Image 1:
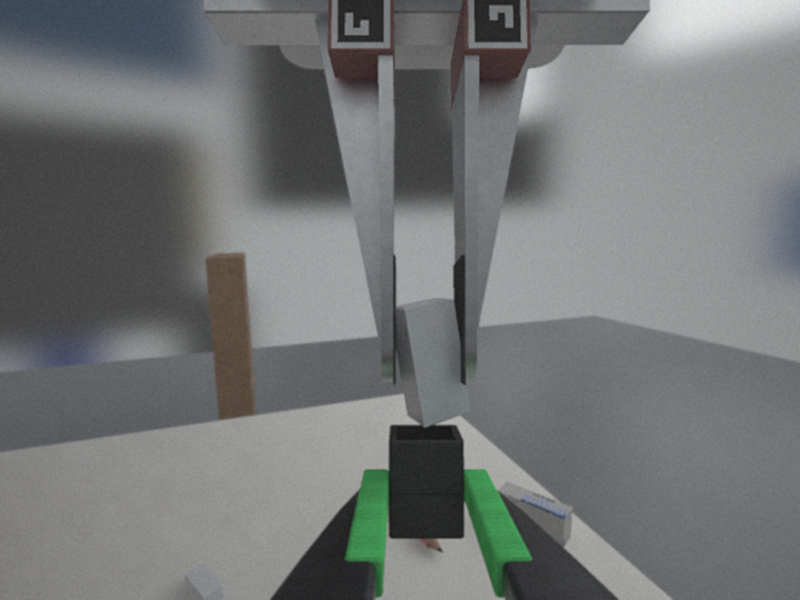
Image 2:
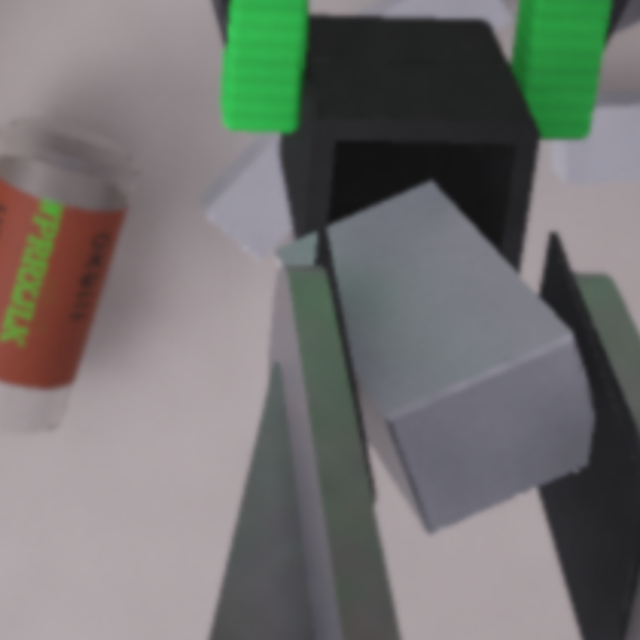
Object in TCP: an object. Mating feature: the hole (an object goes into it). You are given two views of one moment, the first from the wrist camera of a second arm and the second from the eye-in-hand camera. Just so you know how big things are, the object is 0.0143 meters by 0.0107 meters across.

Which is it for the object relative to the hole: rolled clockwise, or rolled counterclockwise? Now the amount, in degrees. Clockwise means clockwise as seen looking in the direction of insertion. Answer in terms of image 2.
Counterclockwise, 23°

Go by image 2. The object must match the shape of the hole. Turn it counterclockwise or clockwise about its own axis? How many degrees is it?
Clockwise, 23°

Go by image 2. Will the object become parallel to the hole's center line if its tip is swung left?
No

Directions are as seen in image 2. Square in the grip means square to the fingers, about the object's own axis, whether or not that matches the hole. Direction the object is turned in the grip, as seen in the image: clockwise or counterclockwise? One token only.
counterclockwise

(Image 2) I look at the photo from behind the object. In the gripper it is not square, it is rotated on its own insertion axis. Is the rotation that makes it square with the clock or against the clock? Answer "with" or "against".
with

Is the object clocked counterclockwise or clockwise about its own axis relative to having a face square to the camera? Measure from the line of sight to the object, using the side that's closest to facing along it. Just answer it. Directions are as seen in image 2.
Clockwise

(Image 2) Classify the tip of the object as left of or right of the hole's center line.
Left

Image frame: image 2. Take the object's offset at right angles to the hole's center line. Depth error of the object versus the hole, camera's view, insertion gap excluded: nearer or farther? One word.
farther

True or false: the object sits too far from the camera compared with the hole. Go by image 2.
True

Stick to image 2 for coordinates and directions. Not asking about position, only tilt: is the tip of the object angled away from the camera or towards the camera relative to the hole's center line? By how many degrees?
Away, 2°

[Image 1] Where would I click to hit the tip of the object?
(438, 414)

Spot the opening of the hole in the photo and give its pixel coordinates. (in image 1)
(424, 433)

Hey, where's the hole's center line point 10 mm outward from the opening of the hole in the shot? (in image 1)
(424, 395)

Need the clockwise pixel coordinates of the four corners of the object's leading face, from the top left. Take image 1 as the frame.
(407, 417), (451, 402), (470, 412), (424, 428)

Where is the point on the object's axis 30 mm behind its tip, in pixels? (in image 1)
(421, 308)

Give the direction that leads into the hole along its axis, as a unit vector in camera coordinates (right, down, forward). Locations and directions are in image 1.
[0.00, 1.00, -0.01]

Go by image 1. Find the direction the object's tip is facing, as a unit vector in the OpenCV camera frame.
[0.16, 0.98, 0.09]

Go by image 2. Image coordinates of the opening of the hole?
(418, 204)

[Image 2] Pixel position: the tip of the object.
(370, 268)

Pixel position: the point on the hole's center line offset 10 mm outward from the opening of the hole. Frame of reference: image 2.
(435, 259)

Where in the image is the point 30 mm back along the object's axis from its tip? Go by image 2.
(492, 427)

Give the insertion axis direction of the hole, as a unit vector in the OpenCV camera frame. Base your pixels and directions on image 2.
[-0.01, -0.50, 0.87]

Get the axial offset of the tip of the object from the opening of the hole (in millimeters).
4 mm

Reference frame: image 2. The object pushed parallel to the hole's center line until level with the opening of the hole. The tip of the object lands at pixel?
(365, 247)

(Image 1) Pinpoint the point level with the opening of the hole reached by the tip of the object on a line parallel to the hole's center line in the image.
(438, 428)
